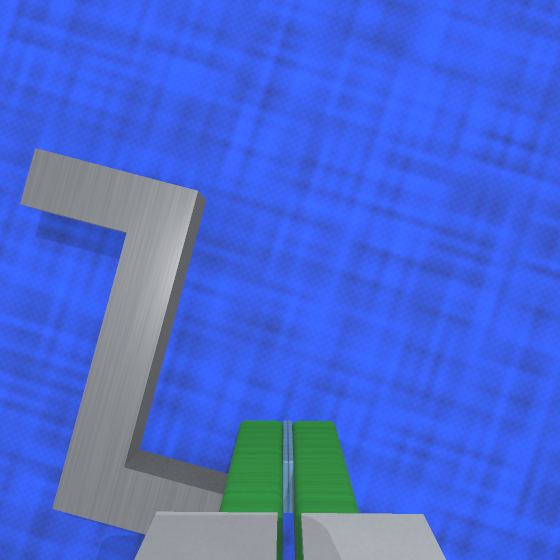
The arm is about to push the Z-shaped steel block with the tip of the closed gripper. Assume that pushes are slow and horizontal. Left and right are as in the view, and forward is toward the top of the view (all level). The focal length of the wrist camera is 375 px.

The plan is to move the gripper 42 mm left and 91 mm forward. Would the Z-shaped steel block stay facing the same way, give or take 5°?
No

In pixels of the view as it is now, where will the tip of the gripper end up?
(151, 148)

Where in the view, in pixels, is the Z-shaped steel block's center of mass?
(133, 346)

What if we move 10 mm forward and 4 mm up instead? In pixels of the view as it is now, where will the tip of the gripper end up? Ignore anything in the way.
(287, 414)

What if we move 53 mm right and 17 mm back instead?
(461, 497)
